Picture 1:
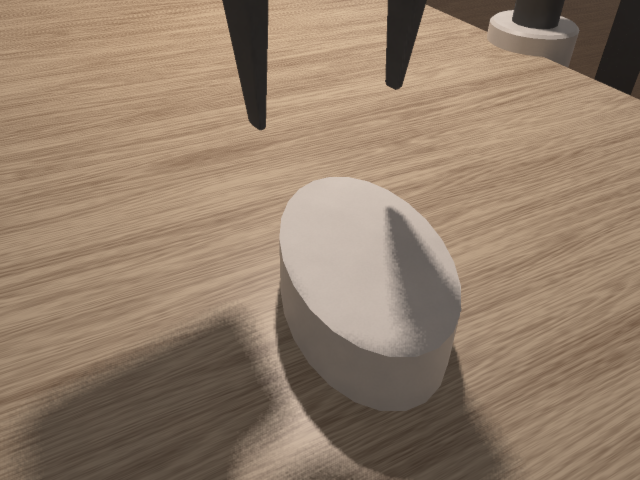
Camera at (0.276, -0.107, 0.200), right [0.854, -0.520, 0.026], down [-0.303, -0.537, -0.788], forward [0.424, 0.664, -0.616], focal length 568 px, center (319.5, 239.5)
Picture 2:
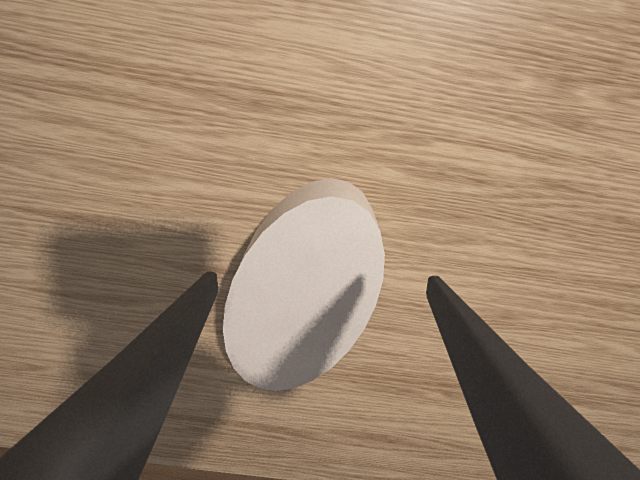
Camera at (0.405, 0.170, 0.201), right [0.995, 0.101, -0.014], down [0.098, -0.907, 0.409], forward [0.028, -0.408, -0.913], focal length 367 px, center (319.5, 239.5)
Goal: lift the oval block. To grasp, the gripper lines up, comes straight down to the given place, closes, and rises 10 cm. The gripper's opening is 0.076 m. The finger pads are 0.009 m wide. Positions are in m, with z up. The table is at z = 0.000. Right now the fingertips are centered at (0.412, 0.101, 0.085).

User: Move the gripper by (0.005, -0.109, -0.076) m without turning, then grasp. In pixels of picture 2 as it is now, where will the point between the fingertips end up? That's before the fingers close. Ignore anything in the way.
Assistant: (314, 364)

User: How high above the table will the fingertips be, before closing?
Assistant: 0.009 m

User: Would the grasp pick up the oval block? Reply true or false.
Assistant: false
